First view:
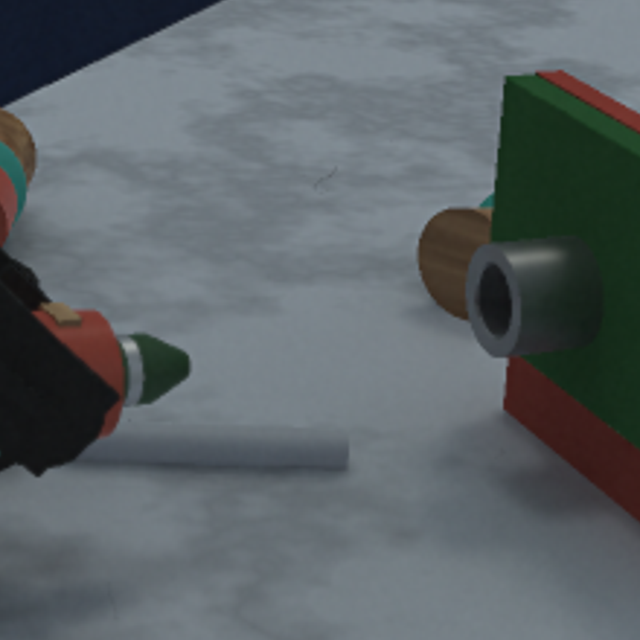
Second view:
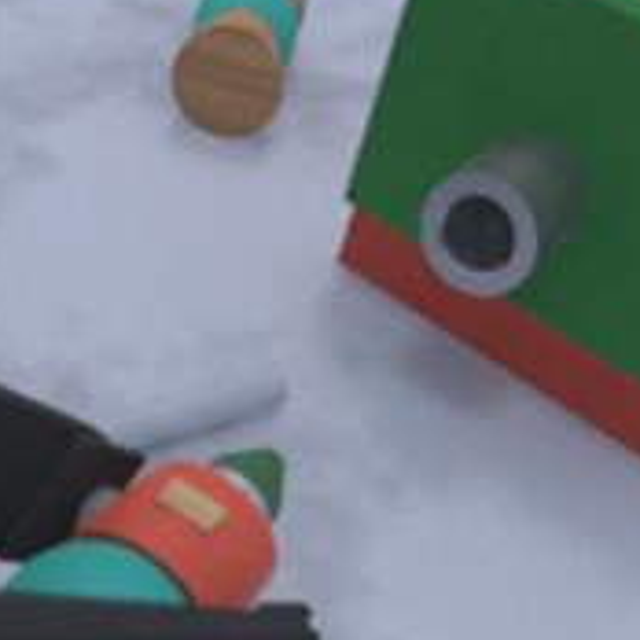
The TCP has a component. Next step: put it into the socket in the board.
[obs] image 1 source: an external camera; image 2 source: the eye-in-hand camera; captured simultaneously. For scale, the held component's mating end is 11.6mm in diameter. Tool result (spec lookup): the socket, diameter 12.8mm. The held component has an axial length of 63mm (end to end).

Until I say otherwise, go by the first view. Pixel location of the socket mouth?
(492, 301)
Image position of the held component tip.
(184, 364)
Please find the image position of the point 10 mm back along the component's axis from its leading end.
(128, 370)
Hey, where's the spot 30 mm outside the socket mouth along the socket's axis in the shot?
(339, 319)
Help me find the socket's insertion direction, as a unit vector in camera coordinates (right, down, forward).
[0.89, -0.11, 0.45]
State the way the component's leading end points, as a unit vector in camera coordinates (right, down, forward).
[0.83, -0.09, 0.55]
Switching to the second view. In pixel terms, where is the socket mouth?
(476, 236)
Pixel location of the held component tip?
(270, 462)
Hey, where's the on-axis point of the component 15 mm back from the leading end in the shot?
(209, 526)
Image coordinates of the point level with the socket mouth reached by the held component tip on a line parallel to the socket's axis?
(493, 265)
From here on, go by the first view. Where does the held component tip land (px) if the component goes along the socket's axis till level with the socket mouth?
(503, 325)
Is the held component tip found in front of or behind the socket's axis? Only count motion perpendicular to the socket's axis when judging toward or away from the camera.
in front
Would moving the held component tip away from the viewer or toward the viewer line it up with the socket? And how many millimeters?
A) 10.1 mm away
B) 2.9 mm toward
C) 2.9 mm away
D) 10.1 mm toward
C
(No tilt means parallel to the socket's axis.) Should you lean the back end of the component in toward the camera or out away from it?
away
